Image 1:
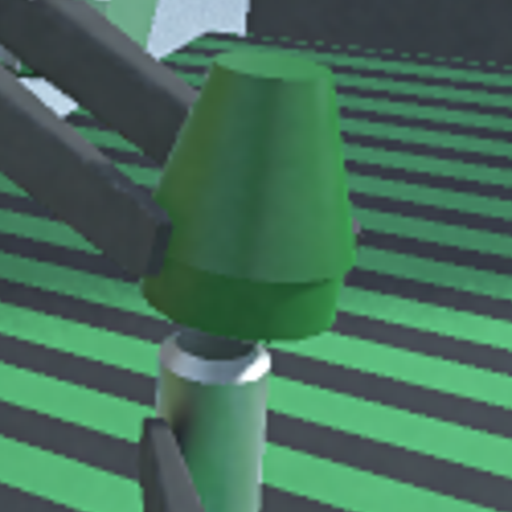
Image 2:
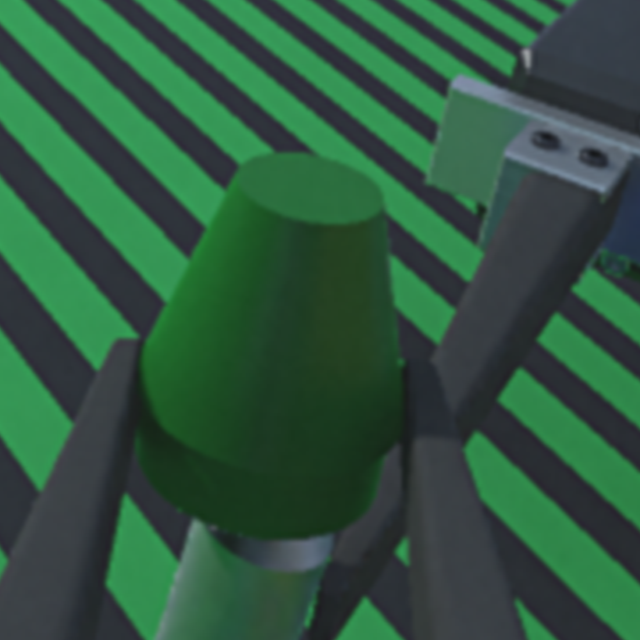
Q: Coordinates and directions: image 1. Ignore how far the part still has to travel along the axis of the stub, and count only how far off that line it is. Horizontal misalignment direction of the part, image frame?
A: right
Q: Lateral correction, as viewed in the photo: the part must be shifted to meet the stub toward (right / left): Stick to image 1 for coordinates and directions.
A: Left
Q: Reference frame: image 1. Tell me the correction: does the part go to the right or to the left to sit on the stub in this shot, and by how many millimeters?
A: To the left, 2.3 millimeters
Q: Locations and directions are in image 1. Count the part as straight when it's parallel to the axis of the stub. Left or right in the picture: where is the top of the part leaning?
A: Right
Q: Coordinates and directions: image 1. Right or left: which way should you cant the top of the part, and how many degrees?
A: Left, 5 degrees
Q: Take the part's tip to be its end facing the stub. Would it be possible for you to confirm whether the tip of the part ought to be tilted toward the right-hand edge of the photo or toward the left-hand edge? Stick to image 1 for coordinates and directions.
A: It ought to be tilted toward the right-hand edge.
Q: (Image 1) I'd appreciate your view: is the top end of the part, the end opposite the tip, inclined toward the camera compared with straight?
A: No
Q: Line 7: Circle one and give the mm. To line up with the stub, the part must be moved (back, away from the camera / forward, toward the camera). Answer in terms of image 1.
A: Forward, toward the camera, 1.9 mm
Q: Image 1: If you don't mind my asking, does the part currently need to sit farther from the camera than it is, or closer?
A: closer
